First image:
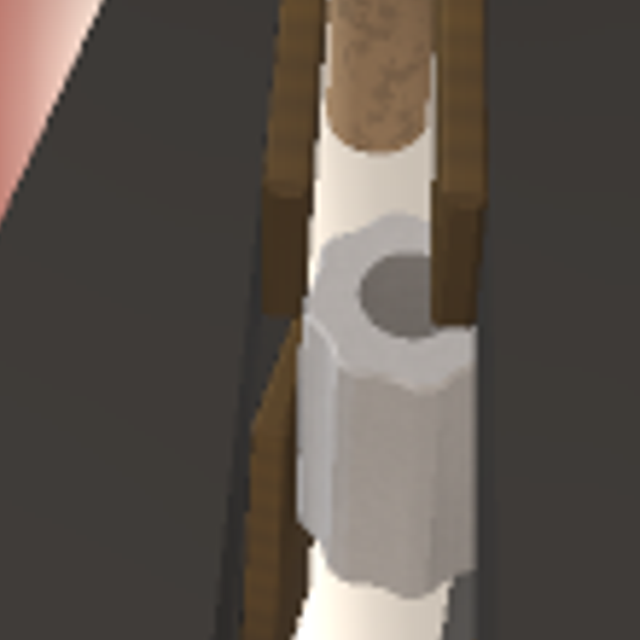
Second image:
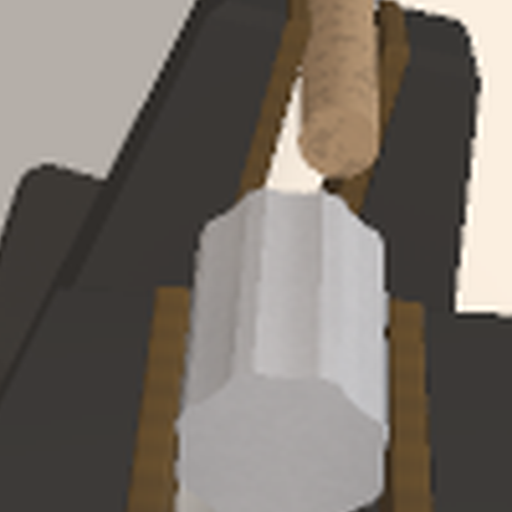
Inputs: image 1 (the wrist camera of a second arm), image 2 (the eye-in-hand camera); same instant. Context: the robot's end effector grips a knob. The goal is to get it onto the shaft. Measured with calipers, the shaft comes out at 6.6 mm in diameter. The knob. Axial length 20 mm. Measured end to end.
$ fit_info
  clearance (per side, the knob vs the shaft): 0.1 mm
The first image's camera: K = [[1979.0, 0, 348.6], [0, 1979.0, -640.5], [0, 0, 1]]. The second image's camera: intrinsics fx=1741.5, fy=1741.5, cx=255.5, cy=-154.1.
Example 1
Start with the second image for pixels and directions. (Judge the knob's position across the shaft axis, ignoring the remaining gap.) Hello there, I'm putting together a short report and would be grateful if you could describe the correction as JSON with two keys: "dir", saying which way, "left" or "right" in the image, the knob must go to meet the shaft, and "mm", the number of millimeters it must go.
{"dir": "right", "mm": 3.5}
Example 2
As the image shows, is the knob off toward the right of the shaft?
No
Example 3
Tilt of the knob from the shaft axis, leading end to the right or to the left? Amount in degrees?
right, 1 degree
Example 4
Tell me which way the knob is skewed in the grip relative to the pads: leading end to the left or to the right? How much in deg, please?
0 degrees
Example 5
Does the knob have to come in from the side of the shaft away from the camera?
Yes
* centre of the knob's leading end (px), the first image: [411, 294]
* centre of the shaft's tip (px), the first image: [377, 114]
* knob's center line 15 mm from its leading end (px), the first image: [401, 454]
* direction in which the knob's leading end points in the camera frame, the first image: [0.03, -0.92, -0.40]
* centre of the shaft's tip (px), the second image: [338, 143]
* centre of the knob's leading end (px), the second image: [290, 261]
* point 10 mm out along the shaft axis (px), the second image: [338, 216]
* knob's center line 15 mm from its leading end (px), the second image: [283, 405]
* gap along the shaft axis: 12.3 mm
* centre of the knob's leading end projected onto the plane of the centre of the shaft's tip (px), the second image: [294, 168]
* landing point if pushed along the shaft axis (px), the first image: [419, 157]
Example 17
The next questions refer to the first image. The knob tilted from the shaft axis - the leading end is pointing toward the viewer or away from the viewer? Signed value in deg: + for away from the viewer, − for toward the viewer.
2
